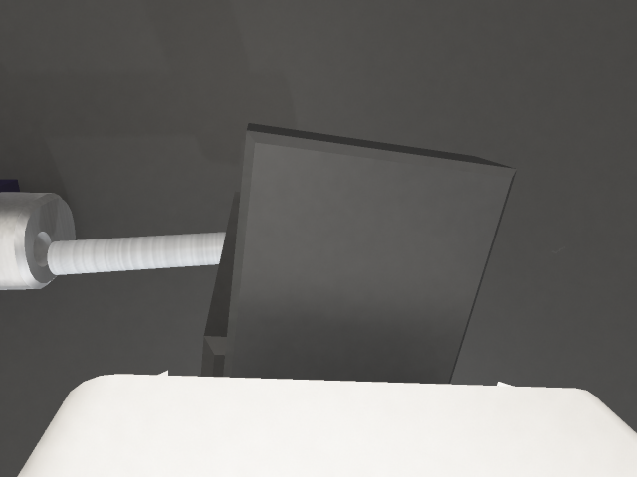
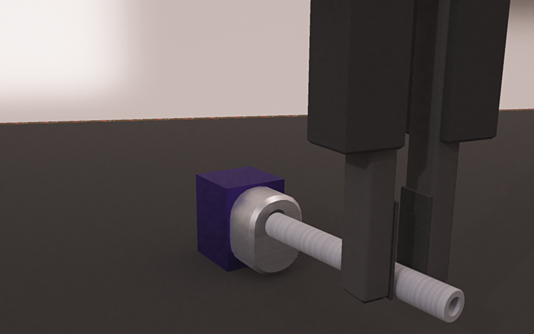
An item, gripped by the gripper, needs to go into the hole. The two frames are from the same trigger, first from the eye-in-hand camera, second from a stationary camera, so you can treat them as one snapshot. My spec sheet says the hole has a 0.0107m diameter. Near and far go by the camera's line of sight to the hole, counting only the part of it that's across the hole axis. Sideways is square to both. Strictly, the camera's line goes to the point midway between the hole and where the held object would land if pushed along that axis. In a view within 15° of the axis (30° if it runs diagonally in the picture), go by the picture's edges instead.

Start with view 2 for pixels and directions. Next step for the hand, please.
Tilt the item's tail end 3 degrees toward the viewer, pivoting on its tip. Shift the item 1 mm toward the top of the picture and 3 mm away from the viewer. Then slide it straight in.

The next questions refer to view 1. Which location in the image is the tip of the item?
(56, 258)

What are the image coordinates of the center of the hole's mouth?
(43, 249)

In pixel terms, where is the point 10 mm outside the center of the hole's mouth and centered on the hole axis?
(78, 248)

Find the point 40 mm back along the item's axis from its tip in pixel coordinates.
(191, 249)

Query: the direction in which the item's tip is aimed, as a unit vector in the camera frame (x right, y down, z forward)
[-0.99, 0.06, -0.13]

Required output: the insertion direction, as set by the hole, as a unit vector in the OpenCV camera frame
[-0.99, 0.01, -0.15]

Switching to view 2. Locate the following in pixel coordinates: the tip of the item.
(275, 224)

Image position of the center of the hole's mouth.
(276, 221)

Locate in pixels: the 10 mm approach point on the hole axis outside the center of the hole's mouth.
(290, 228)

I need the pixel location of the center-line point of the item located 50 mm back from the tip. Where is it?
(364, 265)

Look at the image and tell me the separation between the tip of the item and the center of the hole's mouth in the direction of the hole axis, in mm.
3 mm

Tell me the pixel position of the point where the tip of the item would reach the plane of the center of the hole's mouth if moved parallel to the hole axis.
(270, 222)

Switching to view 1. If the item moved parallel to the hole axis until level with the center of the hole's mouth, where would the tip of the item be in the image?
(44, 258)
